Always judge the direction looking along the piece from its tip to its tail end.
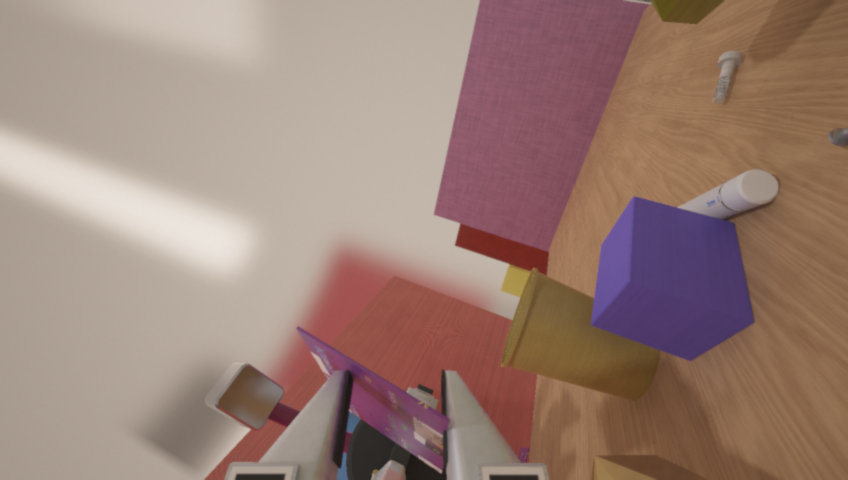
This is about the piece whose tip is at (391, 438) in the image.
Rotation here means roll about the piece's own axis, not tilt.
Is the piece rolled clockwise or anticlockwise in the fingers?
Anticlockwise
